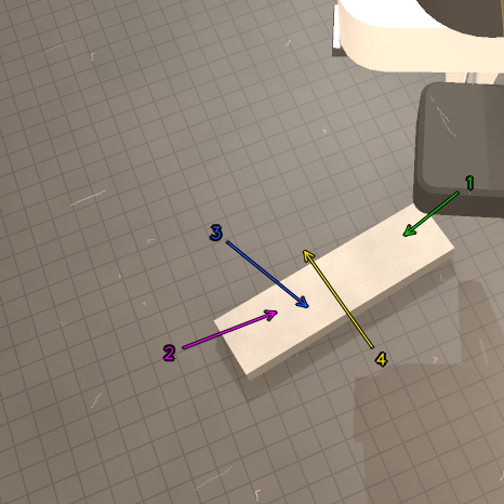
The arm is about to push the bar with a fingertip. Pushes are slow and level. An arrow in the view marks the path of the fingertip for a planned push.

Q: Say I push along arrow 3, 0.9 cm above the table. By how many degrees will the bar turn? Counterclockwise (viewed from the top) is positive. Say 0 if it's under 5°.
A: 20
